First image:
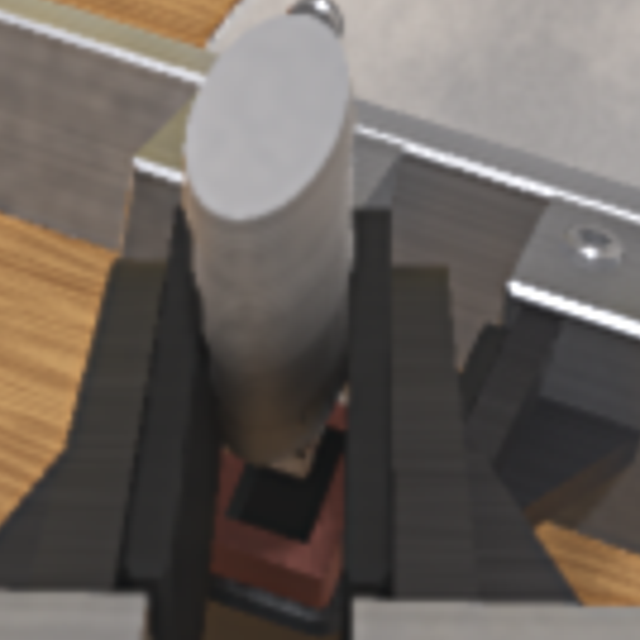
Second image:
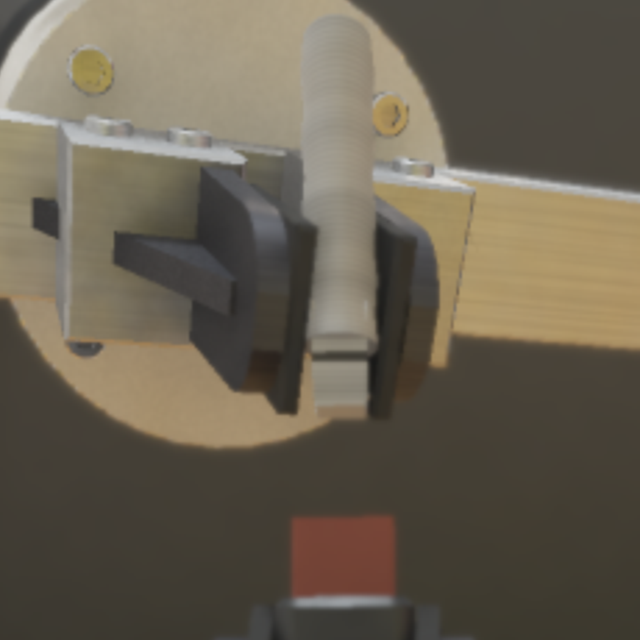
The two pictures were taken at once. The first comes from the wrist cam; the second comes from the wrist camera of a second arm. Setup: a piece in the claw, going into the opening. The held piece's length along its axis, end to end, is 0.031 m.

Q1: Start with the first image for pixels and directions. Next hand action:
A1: It's lined up and straight, so push it straight in.
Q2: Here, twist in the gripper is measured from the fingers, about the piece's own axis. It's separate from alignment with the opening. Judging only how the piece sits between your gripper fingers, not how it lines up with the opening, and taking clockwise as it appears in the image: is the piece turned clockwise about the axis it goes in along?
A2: Yes
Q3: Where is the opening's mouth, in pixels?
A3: [287, 474]
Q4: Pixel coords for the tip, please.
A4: [286, 412]
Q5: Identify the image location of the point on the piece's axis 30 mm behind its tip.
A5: [268, 124]
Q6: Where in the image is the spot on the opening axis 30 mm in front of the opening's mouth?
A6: [273, 238]
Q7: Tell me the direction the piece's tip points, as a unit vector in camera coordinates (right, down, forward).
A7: [0.01, 0.41, 0.91]
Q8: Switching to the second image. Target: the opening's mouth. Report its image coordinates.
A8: [344, 523]
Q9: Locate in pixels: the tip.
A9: [341, 412]
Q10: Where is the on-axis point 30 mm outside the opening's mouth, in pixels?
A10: [338, 166]
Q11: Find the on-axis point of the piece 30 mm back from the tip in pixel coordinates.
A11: [337, 53]
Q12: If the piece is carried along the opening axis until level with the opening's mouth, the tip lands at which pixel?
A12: [342, 523]
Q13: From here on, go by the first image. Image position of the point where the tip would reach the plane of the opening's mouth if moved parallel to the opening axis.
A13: [290, 472]
